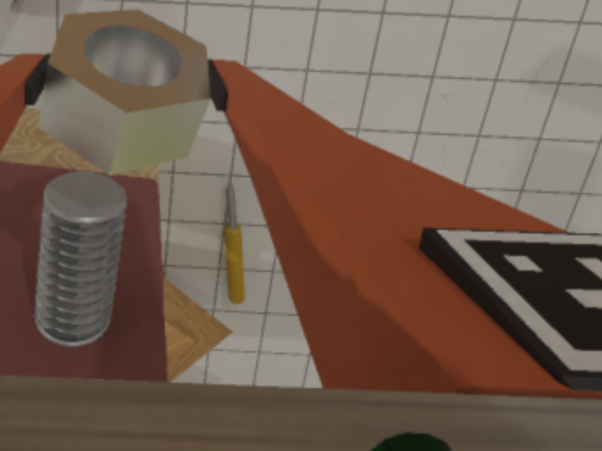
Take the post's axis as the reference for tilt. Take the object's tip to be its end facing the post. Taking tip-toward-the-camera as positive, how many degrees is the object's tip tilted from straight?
-16 degrees

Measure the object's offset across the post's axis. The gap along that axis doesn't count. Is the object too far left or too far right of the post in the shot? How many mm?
Right, 6 mm

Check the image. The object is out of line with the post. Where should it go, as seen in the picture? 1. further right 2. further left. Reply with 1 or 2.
2

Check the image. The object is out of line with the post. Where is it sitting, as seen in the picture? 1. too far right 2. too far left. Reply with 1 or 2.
1

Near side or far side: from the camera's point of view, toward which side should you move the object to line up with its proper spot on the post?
Near side

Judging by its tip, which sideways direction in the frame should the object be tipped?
Right
